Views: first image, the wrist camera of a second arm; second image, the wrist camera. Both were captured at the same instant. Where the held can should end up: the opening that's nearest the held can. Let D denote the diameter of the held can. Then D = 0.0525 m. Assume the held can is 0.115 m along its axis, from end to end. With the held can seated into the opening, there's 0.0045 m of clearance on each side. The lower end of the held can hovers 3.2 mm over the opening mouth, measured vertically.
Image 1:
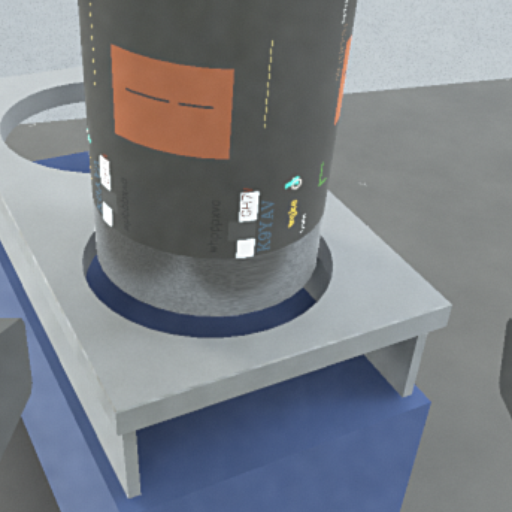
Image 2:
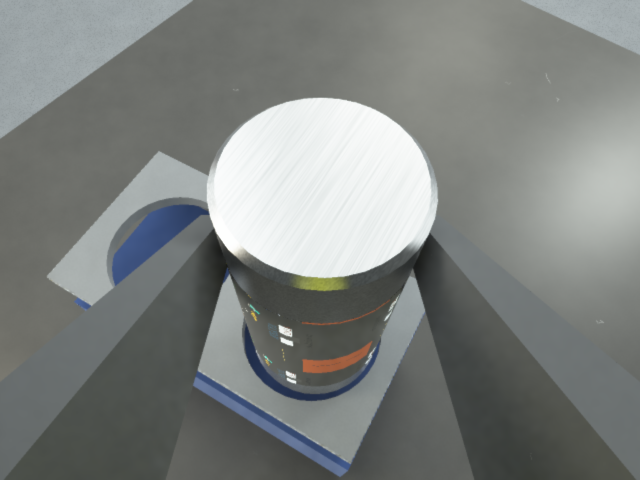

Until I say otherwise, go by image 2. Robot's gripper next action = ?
It's lined up and straight, so guide it straight in.
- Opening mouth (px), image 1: (209, 256)
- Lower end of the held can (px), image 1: (207, 252)
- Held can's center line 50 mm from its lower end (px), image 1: (216, 45)
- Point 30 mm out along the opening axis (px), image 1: (210, 144)
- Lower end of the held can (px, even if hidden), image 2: (314, 332)
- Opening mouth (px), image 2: (311, 328)
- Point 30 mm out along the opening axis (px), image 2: (310, 305)
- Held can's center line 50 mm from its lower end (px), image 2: (317, 288)
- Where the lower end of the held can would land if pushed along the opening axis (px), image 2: (314, 334)
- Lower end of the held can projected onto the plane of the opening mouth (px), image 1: (207, 263)
